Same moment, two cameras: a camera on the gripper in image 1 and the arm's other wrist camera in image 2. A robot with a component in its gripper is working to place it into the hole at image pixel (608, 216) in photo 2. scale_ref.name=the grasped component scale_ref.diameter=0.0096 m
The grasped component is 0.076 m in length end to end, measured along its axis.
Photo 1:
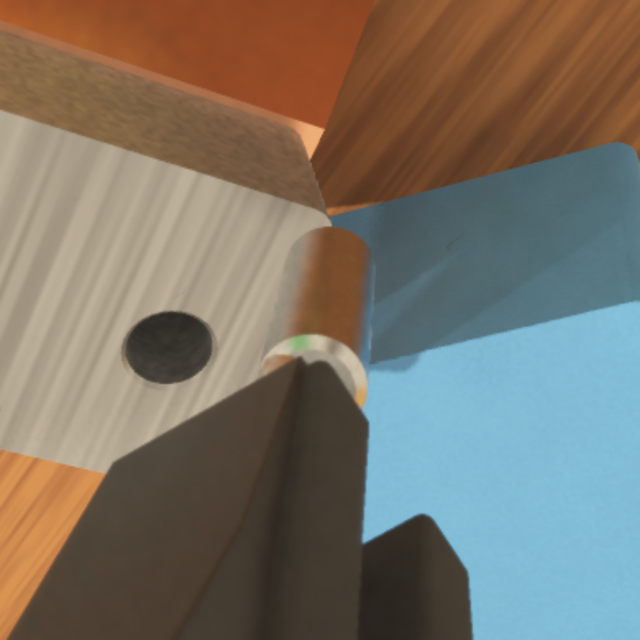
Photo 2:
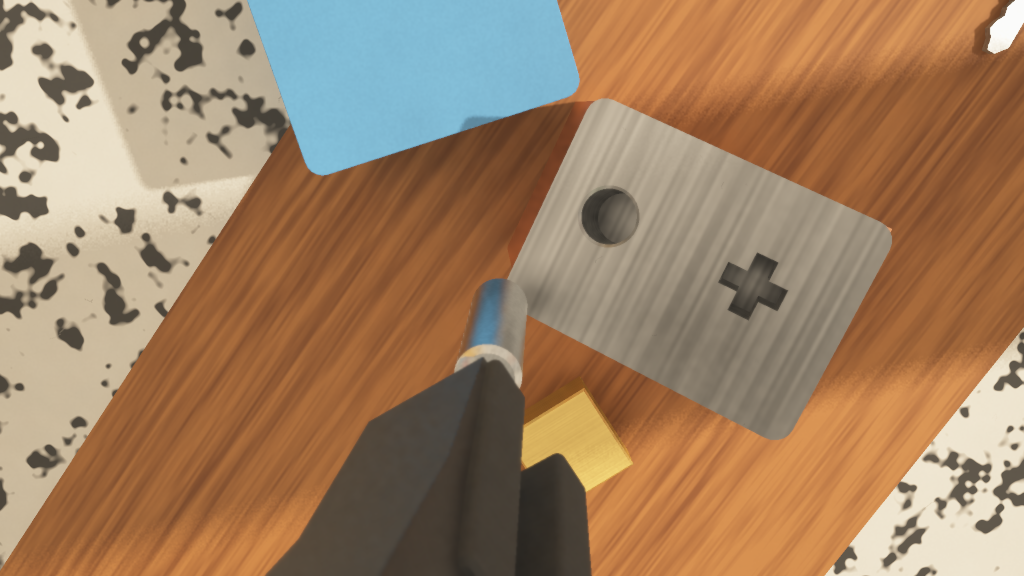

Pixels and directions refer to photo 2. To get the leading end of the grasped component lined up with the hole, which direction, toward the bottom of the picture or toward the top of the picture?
up
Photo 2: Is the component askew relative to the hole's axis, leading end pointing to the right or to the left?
left
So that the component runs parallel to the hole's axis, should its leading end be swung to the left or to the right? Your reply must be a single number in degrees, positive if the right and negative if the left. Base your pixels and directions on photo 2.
12
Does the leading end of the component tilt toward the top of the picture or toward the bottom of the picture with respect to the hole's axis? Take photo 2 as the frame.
up
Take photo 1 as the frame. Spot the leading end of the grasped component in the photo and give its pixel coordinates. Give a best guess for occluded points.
[330, 267]
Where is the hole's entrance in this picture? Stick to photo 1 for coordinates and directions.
[169, 351]
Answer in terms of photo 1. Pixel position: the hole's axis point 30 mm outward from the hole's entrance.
[194, 523]
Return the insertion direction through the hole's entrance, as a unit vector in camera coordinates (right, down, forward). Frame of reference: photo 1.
[-0.18, -0.51, 0.84]
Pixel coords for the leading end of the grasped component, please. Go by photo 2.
[499, 303]
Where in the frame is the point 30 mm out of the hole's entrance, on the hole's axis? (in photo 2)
[577, 211]
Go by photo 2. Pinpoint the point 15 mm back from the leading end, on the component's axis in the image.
[495, 332]
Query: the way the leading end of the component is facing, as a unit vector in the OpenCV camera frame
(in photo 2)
[0.04, -0.29, 0.96]
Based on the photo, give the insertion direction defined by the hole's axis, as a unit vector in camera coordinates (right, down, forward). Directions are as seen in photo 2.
[0.25, -0.05, 0.97]
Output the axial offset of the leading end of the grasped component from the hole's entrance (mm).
9.9 mm
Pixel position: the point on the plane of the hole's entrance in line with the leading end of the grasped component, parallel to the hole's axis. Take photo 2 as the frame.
[514, 299]
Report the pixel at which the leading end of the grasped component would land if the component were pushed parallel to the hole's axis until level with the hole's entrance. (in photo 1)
[315, 220]
